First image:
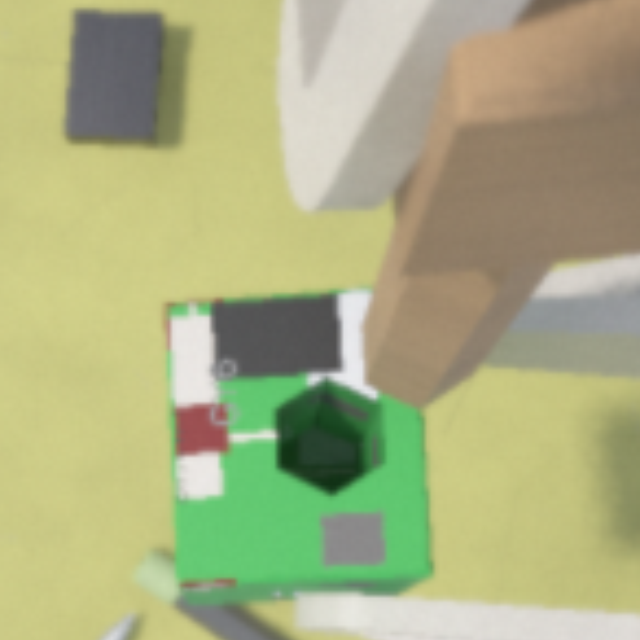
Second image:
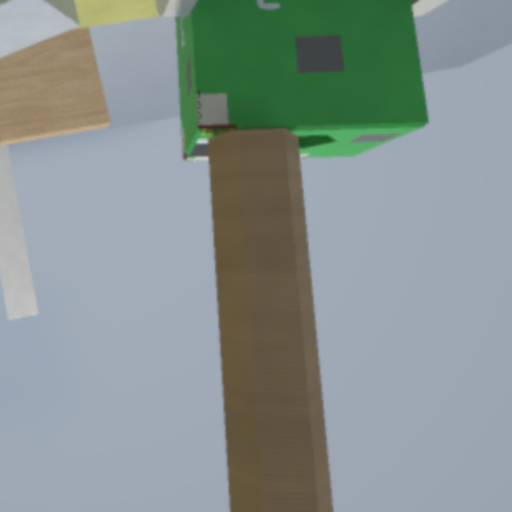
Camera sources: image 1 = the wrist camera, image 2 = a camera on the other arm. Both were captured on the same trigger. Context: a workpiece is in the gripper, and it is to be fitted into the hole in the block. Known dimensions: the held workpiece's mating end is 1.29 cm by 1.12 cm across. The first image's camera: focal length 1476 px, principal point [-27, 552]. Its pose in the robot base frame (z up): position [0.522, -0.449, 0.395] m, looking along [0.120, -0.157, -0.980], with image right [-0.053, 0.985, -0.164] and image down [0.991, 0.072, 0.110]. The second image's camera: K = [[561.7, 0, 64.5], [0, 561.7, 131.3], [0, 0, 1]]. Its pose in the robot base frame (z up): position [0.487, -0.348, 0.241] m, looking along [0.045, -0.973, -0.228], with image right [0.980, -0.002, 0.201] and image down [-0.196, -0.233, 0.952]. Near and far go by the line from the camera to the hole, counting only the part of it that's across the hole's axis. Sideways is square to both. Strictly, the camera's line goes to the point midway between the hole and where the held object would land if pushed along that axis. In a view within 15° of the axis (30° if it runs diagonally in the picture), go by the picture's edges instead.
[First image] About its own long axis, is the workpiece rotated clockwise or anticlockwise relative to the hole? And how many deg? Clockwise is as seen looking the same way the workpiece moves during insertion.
1° anticlockwise
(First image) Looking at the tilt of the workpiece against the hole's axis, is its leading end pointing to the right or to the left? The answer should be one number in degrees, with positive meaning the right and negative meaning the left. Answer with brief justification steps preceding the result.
Leading end at [415, 351]
50 mm back along its center line: [492, 204]
If it were straight, that would be at [492, 204]
The difference has a component of 0.0 px to the right
At about 14.0 px/mm, that's 0.0 / 14.0 = 0.0 mm
Its rear end leans asin(0.0 / 50) = 0° that way
Answer: 0
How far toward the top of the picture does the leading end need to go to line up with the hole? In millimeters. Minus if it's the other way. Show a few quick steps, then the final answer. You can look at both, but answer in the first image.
Leading end at [415, 351], hole at [329, 436]
Gap along the axis ≈ 0.7 mm
Pushed straight in, it lands at [414, 353]
Its miss has a component of 79.9 px toward the top of the picture
Scale that way ≈ 9.07 px/mm
Offset = 79.9 / 9.07 = 8.8 mm
Answer: -8.8
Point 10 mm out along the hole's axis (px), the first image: [335, 419]
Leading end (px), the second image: [252, 137]
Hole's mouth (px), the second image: [294, 142]
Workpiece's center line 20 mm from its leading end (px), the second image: [263, 277]
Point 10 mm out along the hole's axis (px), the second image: [299, 204]
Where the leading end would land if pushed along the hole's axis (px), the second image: [251, 132]
